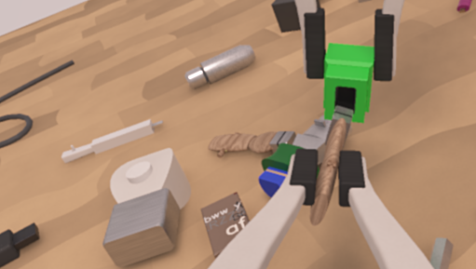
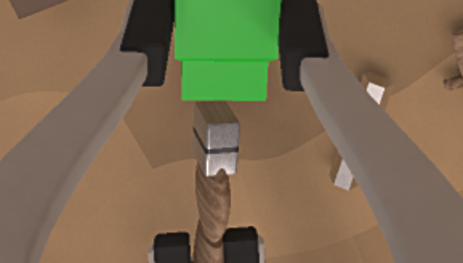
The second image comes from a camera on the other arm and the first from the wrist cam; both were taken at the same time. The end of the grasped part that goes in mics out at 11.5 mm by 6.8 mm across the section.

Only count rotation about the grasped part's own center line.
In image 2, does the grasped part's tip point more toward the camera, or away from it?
toward

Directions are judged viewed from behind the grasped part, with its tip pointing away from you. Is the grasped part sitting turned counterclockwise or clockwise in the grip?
clockwise

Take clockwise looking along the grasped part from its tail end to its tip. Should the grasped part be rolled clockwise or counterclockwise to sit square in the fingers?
counterclockwise

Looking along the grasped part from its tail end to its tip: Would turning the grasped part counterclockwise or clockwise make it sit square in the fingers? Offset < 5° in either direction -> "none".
counterclockwise
